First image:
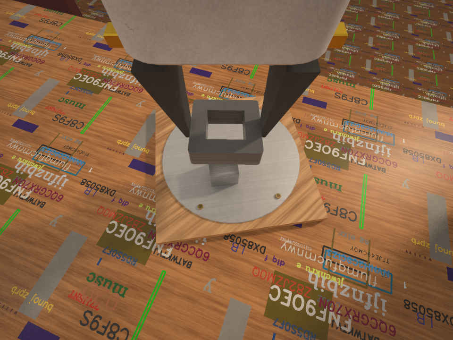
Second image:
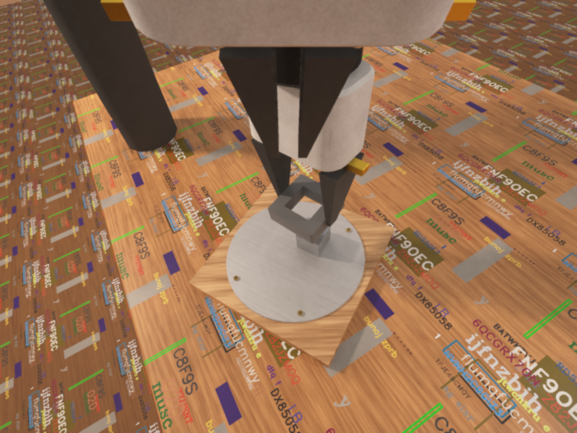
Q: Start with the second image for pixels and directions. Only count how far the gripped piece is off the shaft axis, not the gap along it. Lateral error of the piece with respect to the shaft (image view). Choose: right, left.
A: Left
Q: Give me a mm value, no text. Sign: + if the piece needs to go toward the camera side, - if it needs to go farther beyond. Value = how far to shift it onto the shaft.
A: -1.9
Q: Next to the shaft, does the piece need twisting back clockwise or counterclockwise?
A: counterclockwise
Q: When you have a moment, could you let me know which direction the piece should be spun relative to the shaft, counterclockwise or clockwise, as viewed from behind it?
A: Counterclockwise
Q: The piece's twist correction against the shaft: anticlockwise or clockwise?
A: The twist correction is anticlockwise.
